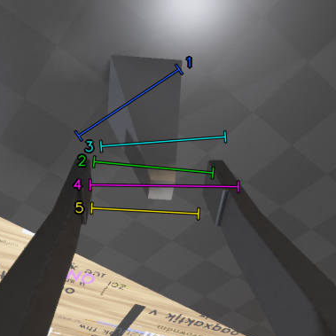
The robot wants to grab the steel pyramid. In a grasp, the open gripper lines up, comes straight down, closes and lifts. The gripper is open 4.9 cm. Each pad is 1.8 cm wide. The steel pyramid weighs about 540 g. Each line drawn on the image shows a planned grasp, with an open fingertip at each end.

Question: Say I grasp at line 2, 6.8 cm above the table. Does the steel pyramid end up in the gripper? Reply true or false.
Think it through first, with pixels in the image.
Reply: Open fingertips: [94, 161] and [212, 172]
Way in: clear.
The fingers overlap it by 2.3 cm from their tips.
Width at the pads: 1.6 cm
Once gripped, the pads press on it about 10° from head-on.
Weight: about 540 g
Center of mass: [145, 107], 0.4 cm horizontally from the middle of where it's gripped
The pads can hold that.
Answer: true
